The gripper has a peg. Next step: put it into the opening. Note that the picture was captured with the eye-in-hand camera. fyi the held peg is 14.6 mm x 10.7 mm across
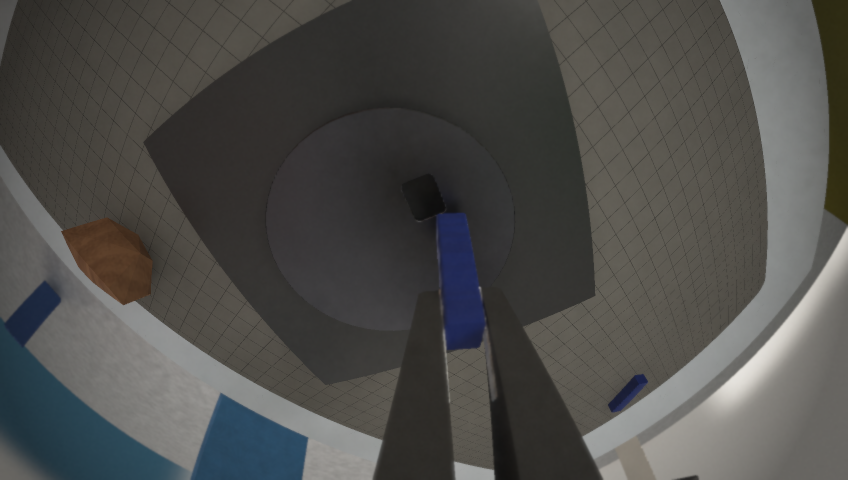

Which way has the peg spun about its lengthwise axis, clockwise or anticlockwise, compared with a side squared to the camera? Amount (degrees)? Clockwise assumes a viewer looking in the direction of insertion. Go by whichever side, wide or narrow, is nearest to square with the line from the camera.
clockwise, 7°
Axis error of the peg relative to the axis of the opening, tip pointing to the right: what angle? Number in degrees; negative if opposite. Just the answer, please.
6
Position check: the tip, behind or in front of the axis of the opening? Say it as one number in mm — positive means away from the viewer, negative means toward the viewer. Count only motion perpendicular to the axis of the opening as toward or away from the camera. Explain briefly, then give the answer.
Tip at [450, 228], opening at [424, 198]
Gap along the axis ≈ 3.2 mm
Pushed straight in, it lands at [449, 224]
Its miss has a component of 32.2 px away from the viewer
Scale that way ≈ 2.45 px/mm
Offset = 32.2 / 2.45 = 13.1 mm
=> 13.1
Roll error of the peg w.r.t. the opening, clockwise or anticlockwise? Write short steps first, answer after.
Across its tip, its midline runs from [436, 229] to [465, 228]
Matched to the opening, that would run from [437, 233] to [464, 224]
So it's rolled about 19° clockwise
=> clockwise
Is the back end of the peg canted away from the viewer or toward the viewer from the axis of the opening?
away
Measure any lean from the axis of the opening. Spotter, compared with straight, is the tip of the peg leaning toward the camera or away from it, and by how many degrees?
Toward the camera, 12°
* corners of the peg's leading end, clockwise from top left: [436, 214], [466, 212], [464, 242], [436, 243]
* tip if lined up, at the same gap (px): [424, 202]
